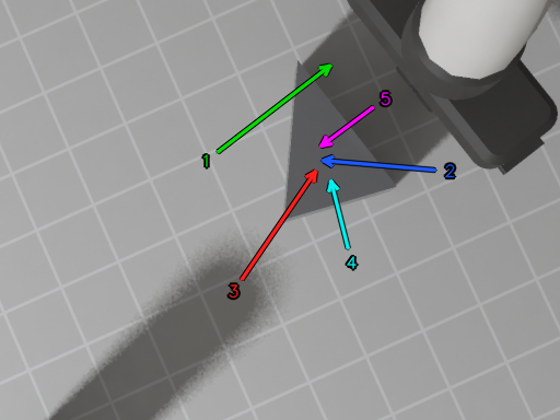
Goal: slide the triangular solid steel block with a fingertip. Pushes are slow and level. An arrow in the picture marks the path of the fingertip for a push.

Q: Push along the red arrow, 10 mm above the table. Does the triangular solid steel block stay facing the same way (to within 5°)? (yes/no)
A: yes
